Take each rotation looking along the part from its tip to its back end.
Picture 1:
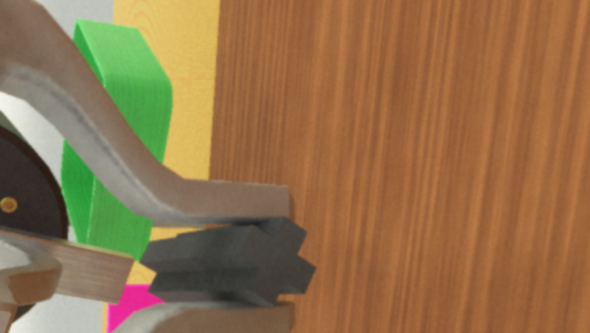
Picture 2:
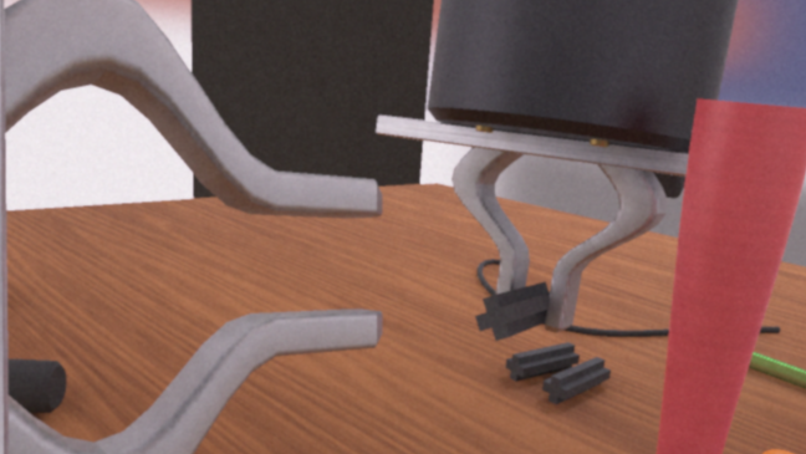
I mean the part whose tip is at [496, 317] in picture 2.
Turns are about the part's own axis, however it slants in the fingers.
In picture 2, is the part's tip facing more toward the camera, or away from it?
Toward
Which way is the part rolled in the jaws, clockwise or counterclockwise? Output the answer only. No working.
Counterclockwise
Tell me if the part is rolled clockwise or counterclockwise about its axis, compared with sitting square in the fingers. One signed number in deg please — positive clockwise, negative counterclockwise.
-29
